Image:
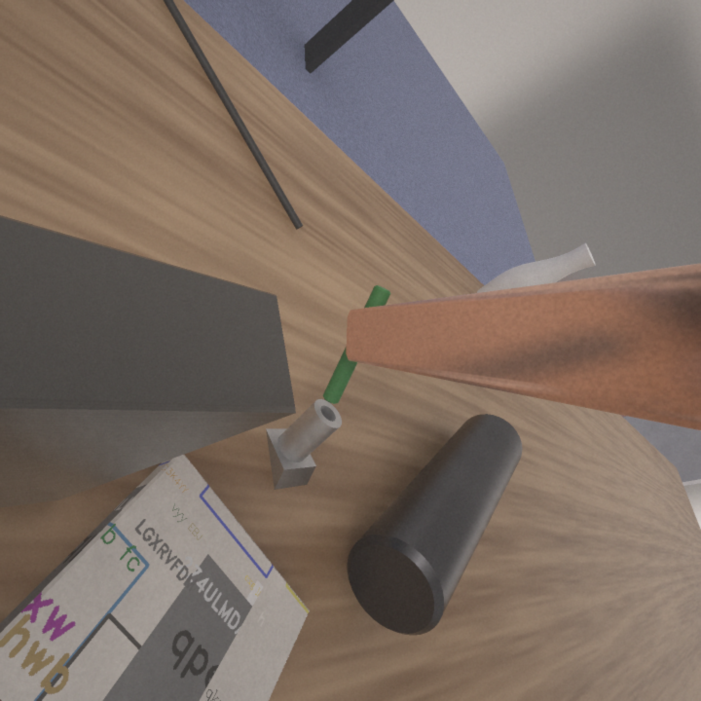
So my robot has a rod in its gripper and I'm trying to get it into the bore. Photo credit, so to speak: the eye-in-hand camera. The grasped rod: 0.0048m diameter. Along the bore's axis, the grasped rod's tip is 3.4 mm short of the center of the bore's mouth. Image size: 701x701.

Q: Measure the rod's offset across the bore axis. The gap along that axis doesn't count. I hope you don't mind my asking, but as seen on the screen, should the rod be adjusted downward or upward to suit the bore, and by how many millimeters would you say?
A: Downward, 2.3 mm
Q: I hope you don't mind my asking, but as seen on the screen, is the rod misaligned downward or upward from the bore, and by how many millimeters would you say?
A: Upward, 2.3 mm
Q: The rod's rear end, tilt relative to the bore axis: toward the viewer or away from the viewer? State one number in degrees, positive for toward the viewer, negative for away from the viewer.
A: -7
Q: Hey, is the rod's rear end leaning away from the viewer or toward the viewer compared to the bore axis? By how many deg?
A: 7° away
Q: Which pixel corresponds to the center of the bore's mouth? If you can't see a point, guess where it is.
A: (328, 413)
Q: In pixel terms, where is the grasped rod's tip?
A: (330, 400)
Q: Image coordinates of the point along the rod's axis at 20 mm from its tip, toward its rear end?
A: (360, 336)
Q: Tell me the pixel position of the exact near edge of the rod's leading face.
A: (327, 401)
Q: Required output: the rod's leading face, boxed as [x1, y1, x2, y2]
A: [323, 396, 336, 403]
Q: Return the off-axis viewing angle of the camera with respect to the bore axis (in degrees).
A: 59
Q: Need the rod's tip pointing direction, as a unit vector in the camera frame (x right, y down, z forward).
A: [-0.42, 0.88, 0.21]
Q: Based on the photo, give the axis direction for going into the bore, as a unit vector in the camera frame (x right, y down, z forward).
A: [-0.65, 0.66, 0.37]
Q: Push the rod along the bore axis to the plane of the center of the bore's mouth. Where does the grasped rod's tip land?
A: (322, 407)
